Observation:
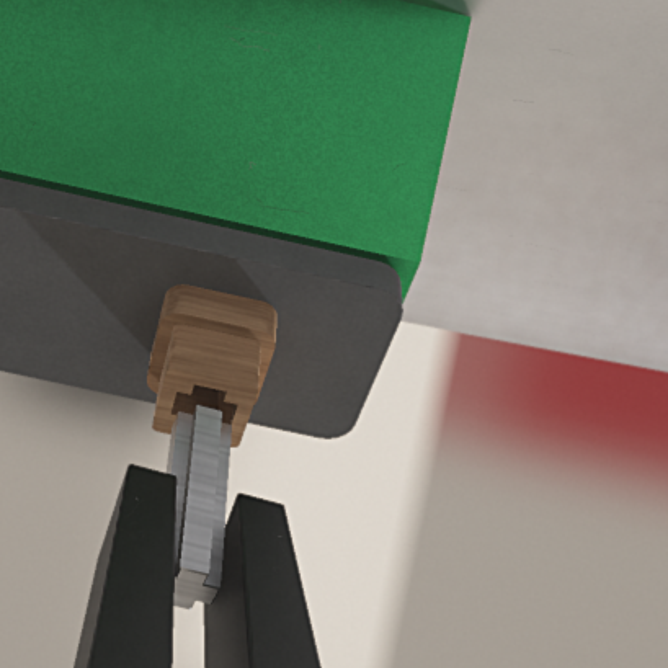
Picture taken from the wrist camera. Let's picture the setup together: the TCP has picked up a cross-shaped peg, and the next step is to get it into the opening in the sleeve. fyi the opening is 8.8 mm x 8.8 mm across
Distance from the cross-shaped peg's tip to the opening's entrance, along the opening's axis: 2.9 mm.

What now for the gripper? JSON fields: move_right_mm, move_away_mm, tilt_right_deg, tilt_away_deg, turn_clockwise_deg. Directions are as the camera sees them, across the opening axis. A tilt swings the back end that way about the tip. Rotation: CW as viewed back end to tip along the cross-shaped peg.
{"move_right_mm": 0.0, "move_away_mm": -0.2, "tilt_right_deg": -1, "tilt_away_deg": 0, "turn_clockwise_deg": -5}
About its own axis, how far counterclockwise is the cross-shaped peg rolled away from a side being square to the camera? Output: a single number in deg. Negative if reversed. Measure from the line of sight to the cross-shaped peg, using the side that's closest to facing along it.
-12.5
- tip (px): x=201, y=425
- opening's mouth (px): x=204, y=409
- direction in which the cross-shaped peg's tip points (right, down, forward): [0.08, -0.63, 0.77]
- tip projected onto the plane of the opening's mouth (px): x=203, y=410
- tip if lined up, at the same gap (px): x=202, y=424
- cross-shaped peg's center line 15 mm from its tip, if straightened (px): x=191, y=510
